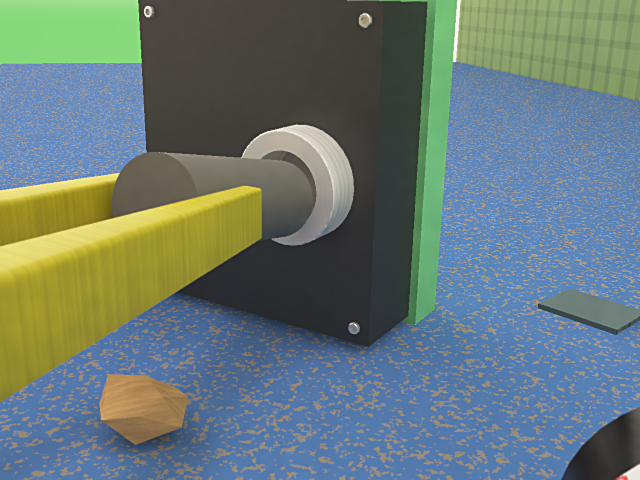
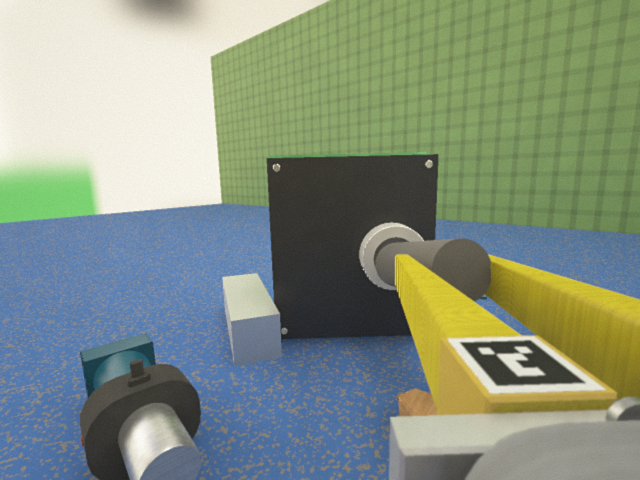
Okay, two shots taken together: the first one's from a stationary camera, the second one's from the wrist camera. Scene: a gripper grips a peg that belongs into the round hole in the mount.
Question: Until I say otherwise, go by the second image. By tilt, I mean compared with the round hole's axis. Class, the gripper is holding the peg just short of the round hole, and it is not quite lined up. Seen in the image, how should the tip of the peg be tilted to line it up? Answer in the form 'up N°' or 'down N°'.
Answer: up 13°
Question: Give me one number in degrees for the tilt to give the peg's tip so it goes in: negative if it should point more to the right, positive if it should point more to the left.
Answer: -8°
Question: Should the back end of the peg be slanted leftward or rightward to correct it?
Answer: It should be slanted leftward.
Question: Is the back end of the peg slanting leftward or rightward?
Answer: It slants rightward.
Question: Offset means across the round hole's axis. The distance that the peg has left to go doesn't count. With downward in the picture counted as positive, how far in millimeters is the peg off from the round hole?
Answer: +2.6 mm
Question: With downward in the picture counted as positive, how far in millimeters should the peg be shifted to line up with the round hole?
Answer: -2.6 mm
